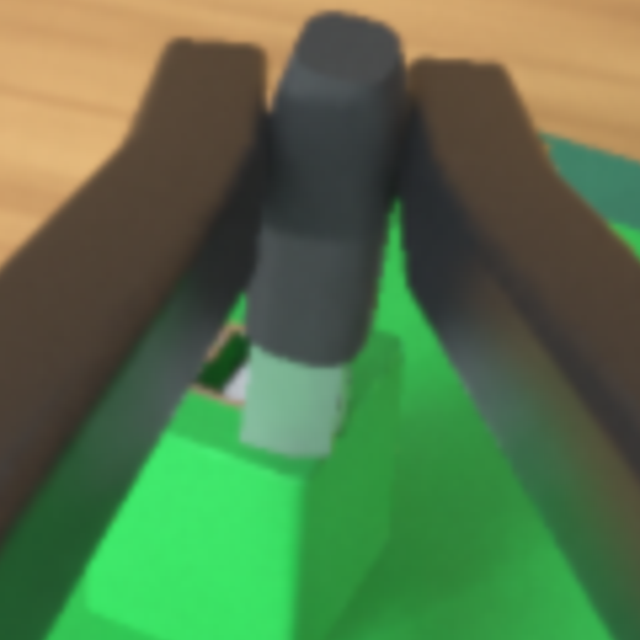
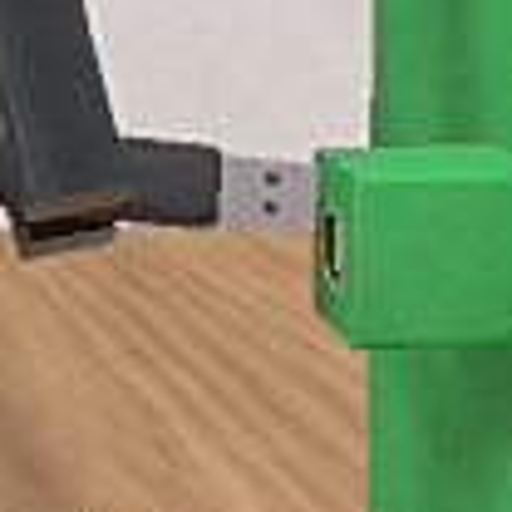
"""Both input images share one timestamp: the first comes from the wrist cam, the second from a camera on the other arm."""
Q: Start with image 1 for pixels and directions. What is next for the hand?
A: Tilt the grasped USB-B plug's back end 3° left and 8° farther from the camera, pivoting on its tip. Twist it 10° clockwise, as seen from its back end. Move the grasped USB-B plug 4.0 mm left and 7.1 mm farther from the camera. Then guide it straight in.
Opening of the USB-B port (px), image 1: (251, 370)
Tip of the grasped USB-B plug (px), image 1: (295, 420)
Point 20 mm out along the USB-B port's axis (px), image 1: (260, 180)
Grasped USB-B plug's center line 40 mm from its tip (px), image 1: (347, 55)
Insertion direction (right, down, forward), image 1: [-0.08, 0.87, 0.49]
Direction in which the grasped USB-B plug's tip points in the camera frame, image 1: [-0.13, 0.79, 0.60]
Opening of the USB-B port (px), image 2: (333, 246)
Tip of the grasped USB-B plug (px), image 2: (314, 198)
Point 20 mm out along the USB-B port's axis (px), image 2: (165, 251)
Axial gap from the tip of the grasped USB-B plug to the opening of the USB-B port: 0.8 mm
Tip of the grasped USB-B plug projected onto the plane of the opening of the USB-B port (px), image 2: (320, 198)
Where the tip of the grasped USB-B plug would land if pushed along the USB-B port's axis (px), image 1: (295, 427)

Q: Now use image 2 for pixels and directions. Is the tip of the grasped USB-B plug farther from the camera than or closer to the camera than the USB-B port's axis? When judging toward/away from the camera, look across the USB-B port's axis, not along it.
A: Farther
